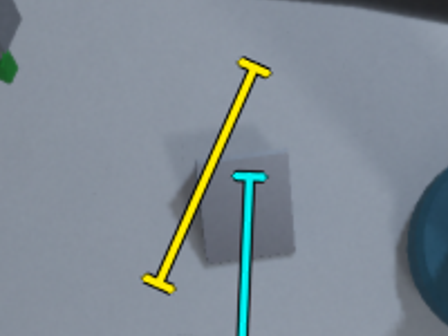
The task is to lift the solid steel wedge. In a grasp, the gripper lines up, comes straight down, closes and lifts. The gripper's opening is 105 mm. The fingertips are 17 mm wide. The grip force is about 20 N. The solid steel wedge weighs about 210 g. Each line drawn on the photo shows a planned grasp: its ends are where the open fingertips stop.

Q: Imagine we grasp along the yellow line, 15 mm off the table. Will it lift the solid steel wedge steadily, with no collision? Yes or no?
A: No
